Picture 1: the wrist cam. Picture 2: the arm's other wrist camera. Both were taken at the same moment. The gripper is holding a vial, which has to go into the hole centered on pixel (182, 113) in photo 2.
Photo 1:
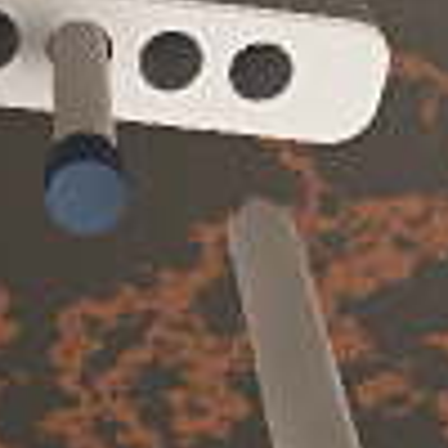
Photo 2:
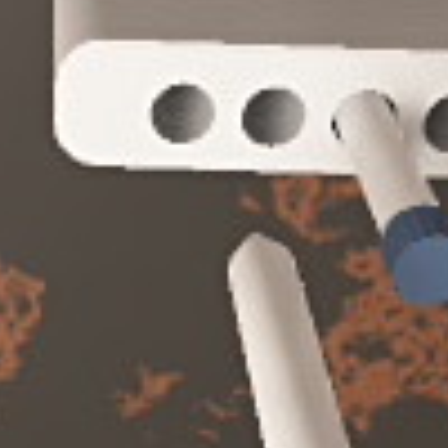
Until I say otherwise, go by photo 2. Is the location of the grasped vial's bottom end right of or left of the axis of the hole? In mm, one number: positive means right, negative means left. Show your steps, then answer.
Leading end at (254, 240), hole at (182, 113)
Gap along the axis ≈ 43.7 mm
Pushed straight in, it lands at (221, 110)
Its miss has a component of 38.9 px right
Scale that way ≈ 6.16 px/mm
Offset = 38.9 / 6.16 = 6.3 mm
Answer: 6.3
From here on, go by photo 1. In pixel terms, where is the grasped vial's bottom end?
(254, 202)
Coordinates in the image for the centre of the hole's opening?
(260, 72)
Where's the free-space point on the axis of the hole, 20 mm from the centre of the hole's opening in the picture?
(277, 126)
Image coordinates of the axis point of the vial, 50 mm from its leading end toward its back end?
(310, 426)
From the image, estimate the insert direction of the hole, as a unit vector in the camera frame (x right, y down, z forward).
[0.00, -0.56, 0.83]
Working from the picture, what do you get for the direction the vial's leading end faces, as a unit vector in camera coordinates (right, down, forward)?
[0.00, -0.56, 0.83]
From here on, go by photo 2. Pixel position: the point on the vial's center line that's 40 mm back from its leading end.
(297, 409)
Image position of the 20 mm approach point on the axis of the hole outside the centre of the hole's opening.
(193, 168)
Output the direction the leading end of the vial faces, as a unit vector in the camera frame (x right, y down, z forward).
[0.00, -0.56, 0.83]
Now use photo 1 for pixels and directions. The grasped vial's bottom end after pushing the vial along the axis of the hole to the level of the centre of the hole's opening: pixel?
(221, 72)
